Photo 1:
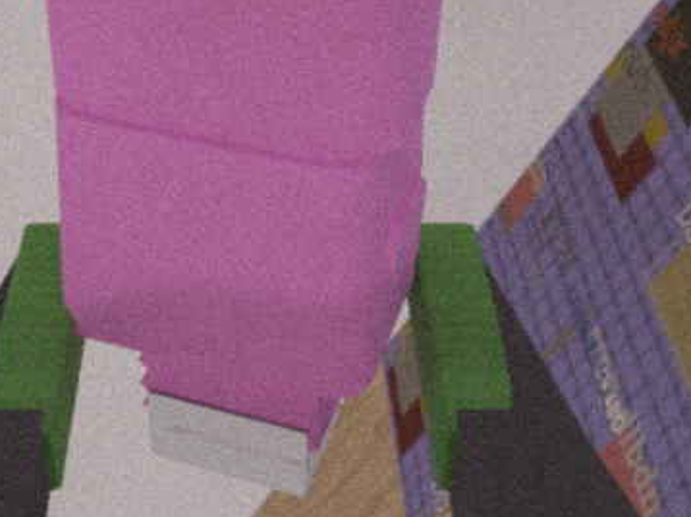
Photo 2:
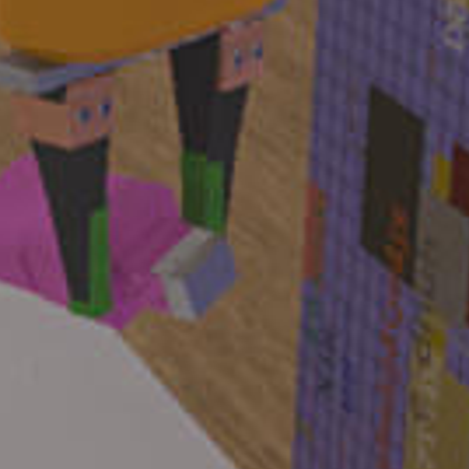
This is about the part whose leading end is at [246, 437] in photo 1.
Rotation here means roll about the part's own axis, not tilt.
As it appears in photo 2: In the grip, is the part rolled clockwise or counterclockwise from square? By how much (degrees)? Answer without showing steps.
20° counterclockwise
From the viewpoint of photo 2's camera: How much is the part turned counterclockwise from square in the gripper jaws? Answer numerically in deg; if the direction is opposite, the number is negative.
20
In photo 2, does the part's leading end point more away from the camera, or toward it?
toward
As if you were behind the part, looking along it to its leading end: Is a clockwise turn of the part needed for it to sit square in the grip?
no
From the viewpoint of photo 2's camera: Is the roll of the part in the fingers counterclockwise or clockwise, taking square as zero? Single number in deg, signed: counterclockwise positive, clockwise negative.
20
